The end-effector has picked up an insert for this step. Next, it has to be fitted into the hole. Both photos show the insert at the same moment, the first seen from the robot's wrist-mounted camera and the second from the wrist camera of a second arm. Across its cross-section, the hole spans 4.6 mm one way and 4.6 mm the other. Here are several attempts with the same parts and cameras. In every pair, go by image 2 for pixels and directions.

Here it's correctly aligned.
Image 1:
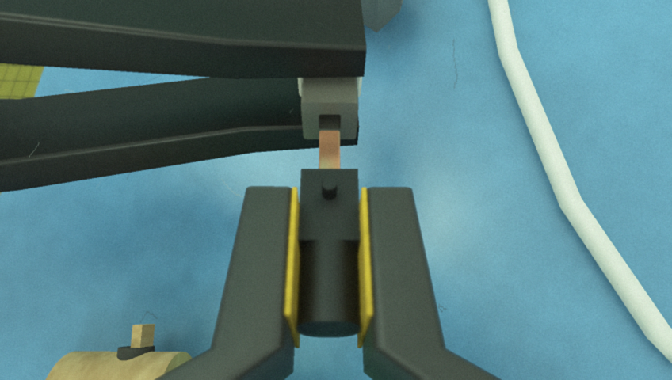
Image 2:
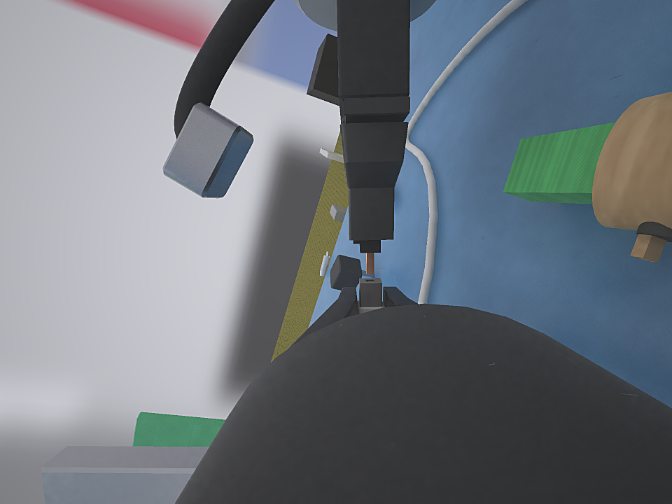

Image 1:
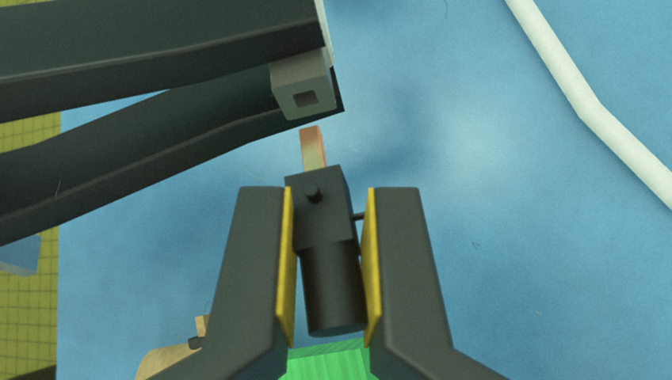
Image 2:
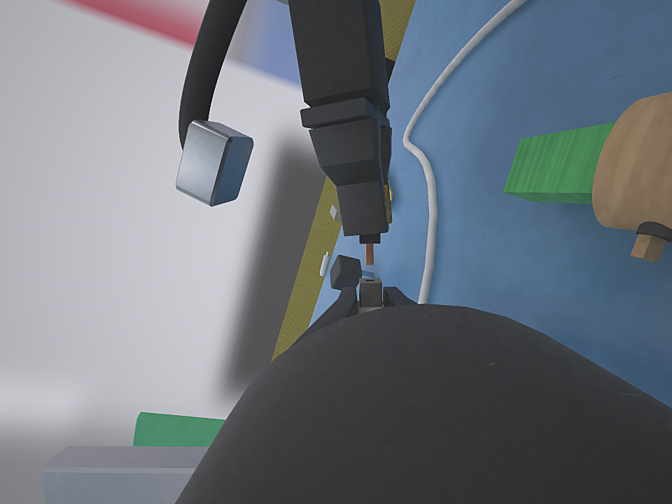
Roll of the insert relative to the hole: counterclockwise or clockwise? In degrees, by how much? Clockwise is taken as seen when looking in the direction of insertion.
0°
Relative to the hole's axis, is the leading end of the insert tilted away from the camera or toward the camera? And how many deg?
0°
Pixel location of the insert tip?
(369, 264)

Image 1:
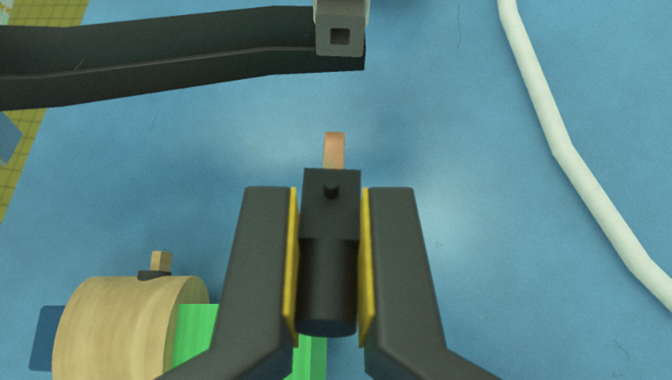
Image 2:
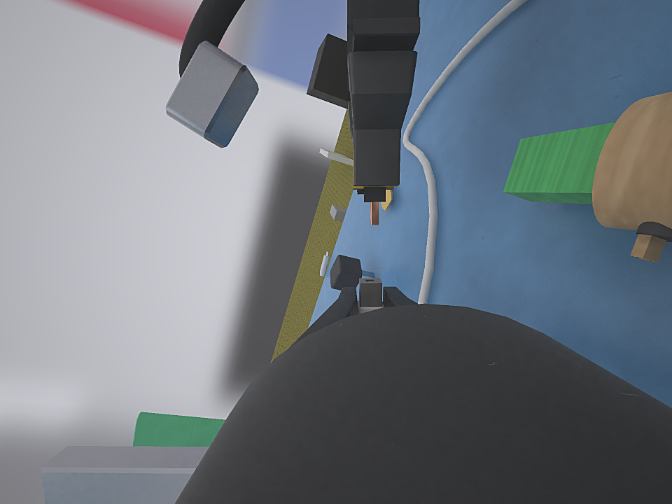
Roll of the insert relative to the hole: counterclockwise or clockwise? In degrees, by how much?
0°
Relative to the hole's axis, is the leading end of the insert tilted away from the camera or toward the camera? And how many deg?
0°
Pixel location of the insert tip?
(374, 224)

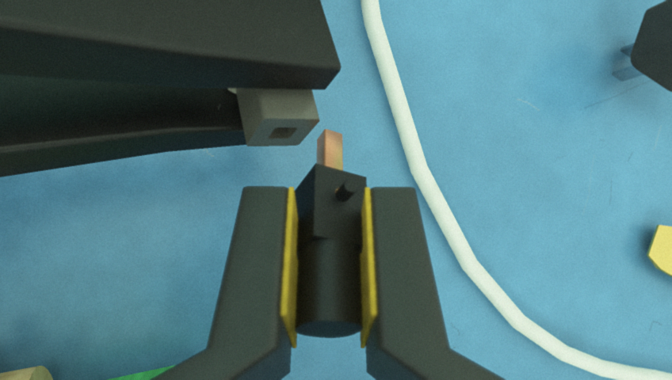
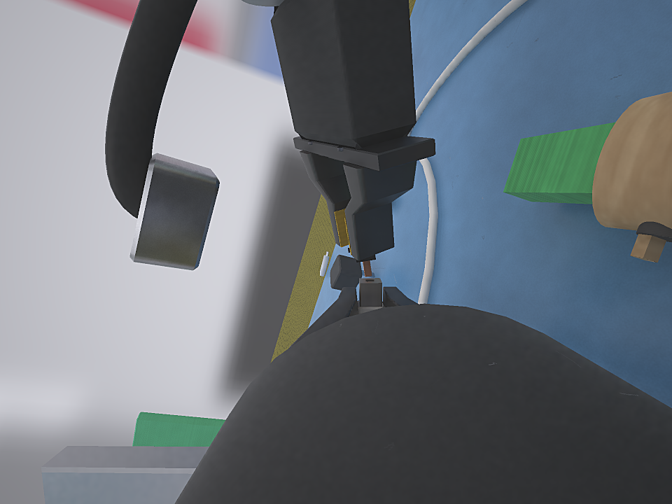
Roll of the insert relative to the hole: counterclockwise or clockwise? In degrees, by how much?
0°
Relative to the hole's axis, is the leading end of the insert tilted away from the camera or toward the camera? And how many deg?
20° away
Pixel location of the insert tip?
(368, 274)

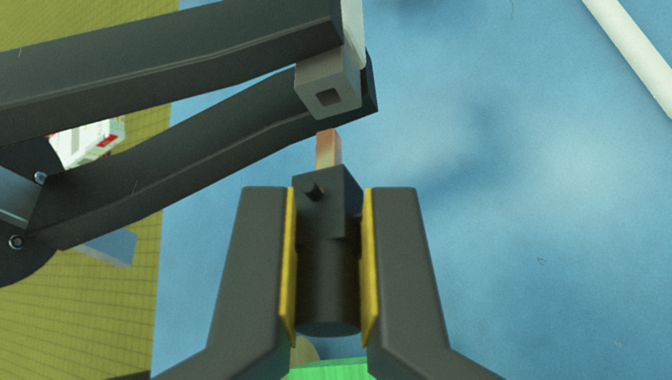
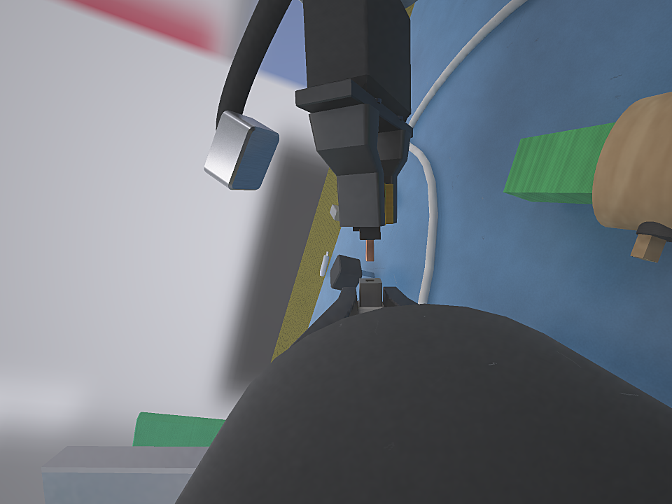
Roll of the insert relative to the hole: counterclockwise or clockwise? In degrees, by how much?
0°
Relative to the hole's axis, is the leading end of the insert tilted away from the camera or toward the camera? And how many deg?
0°
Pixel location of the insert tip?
(369, 260)
